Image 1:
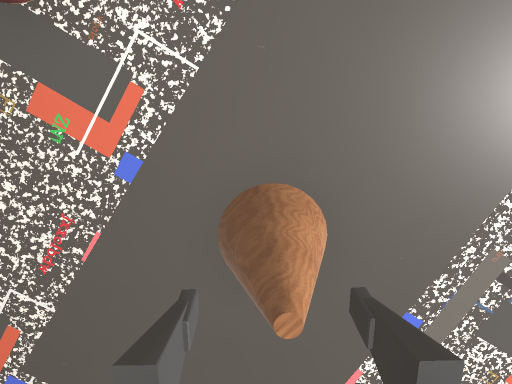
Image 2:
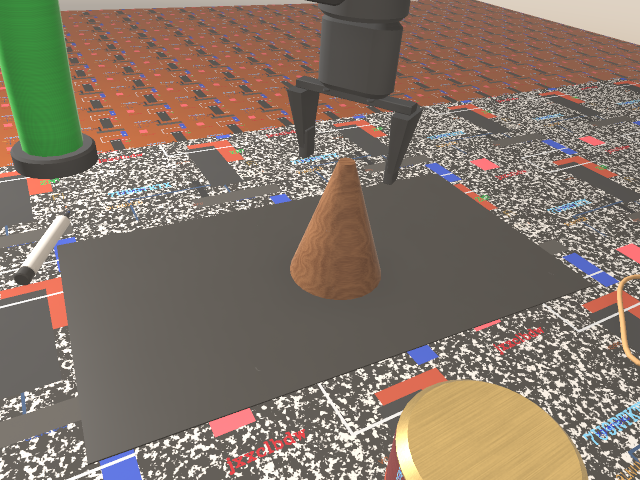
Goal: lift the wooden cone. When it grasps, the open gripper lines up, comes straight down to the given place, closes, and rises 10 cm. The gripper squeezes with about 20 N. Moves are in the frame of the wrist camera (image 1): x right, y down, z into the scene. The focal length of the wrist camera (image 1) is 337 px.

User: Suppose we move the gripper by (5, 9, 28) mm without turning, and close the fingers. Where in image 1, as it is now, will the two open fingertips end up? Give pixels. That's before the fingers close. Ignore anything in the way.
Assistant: (217, 300) and (344, 299)

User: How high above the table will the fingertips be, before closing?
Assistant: 86 mm

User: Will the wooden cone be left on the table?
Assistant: No
